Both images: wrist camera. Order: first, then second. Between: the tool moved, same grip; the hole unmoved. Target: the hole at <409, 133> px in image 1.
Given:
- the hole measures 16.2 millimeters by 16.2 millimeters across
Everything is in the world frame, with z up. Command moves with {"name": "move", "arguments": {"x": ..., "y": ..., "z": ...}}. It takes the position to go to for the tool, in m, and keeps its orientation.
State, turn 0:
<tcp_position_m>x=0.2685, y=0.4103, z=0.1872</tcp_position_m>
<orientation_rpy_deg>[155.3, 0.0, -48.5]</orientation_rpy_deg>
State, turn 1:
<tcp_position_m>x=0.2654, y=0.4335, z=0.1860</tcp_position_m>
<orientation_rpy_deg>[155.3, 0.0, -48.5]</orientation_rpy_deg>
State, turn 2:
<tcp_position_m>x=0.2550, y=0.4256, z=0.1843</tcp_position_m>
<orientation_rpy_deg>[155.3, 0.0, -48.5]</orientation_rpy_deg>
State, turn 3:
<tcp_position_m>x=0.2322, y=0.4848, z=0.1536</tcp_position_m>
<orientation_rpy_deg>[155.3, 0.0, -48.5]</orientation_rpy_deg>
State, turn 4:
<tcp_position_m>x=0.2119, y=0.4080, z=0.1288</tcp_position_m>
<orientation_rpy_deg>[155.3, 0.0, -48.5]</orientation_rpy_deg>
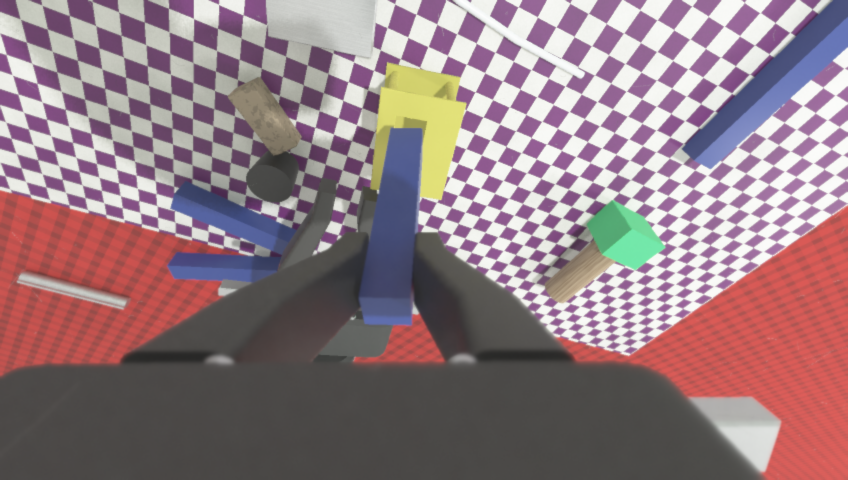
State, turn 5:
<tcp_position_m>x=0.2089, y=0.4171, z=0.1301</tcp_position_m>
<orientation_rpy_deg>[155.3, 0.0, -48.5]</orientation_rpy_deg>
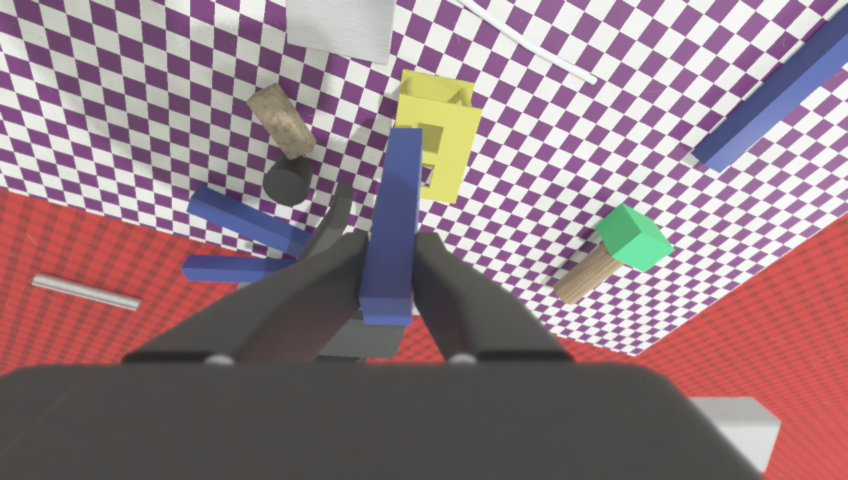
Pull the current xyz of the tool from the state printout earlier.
x=0.2089, y=0.4171, z=0.1301
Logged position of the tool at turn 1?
x=0.2654, y=0.4335, z=0.1860
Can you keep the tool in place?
{"name": "move", "arguments": {"x": 0.2089, "y": 0.4171, "z": 0.1301}}
